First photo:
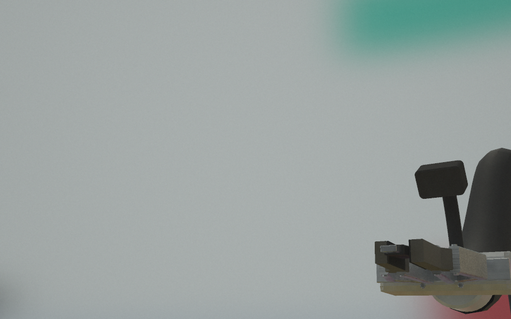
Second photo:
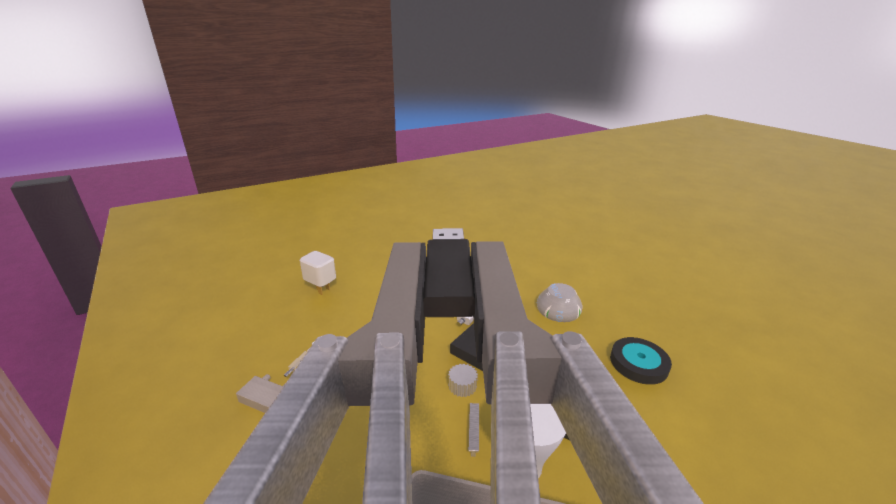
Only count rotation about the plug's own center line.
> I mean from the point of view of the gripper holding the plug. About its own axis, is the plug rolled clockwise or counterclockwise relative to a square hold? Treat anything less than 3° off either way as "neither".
neither
